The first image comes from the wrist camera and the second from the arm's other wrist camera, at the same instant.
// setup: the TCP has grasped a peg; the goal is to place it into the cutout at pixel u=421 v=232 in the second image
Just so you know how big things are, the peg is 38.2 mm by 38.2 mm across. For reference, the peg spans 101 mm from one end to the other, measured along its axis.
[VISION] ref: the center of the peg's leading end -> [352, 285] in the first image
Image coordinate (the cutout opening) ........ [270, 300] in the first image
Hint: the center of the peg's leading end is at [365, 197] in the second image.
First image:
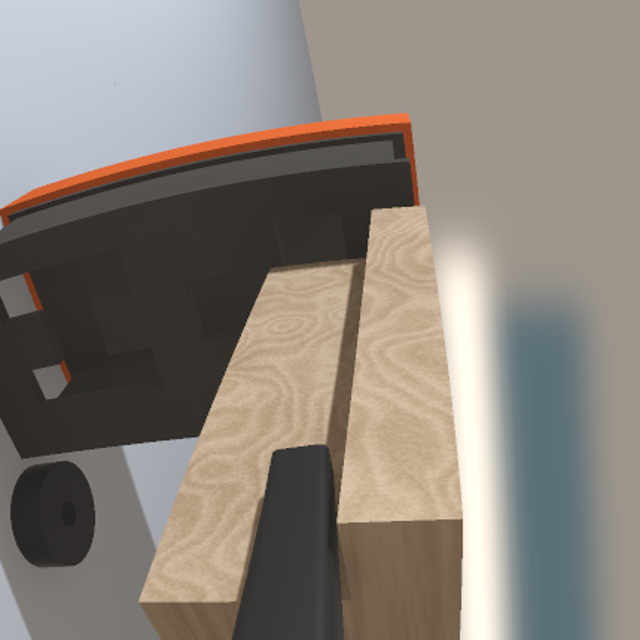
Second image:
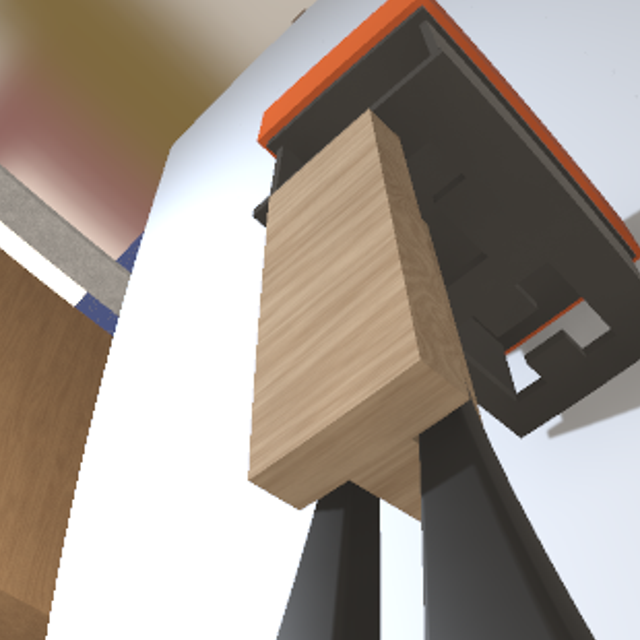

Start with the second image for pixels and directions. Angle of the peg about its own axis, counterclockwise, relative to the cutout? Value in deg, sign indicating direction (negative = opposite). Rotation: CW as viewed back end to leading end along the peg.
0
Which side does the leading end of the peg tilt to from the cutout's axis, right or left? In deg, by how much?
left, 2 degrees
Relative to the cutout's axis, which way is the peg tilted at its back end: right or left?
right
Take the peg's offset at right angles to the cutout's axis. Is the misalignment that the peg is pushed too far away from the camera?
No
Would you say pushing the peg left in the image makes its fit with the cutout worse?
Yes
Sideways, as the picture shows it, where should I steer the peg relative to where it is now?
Further right
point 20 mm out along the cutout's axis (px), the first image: [256, 335]
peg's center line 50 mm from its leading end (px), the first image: [336, 397]
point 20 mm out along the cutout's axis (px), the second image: [429, 270]
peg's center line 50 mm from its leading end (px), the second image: [380, 302]
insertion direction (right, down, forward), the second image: [-0.07, -0.49, 0.87]
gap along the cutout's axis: 3 mm
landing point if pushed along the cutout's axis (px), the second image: [364, 192]
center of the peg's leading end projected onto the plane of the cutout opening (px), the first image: [353, 280]
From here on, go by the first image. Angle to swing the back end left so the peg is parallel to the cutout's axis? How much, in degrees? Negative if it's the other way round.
0
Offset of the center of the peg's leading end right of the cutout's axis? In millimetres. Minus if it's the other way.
19
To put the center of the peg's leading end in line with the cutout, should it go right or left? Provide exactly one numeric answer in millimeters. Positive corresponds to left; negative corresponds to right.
19
